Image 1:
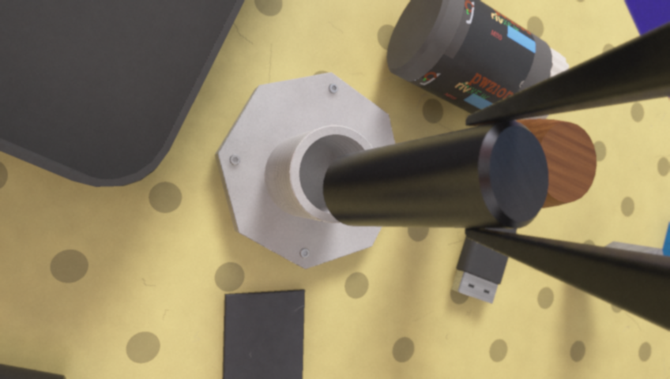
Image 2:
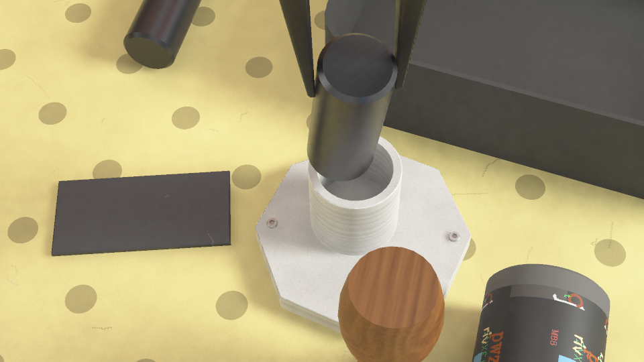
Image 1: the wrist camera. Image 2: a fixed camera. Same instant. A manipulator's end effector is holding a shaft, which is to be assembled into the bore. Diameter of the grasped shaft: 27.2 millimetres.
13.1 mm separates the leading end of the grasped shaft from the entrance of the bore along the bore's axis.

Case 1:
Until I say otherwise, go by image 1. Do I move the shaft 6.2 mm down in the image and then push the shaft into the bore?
Not yet. That move goes the wrong way. Swing the shaft's tail end 4° down in the image and 11° toward the camera, pivoting on its leading end. Move the shaft 6.2 mm up in the image. Then push it straight in.

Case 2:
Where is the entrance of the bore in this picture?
(337, 174)

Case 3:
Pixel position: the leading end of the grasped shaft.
(350, 190)

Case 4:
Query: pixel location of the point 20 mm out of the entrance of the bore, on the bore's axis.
(358, 173)

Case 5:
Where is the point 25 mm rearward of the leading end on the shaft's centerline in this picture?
(394, 185)

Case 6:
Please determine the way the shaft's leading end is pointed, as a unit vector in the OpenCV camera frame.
[-0.55, 0.06, 0.83]

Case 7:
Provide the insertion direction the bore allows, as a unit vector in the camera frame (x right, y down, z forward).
[-0.38, -0.01, 0.92]

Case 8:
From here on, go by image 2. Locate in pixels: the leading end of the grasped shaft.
(340, 151)

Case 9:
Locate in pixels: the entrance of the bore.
(355, 168)

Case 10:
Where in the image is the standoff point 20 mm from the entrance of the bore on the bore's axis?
(355, 140)

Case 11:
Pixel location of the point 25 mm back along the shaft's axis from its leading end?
(345, 125)

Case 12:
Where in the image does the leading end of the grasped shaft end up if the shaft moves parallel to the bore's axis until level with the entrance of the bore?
(340, 169)

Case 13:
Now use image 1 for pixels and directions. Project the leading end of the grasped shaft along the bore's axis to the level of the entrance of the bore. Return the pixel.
(337, 189)
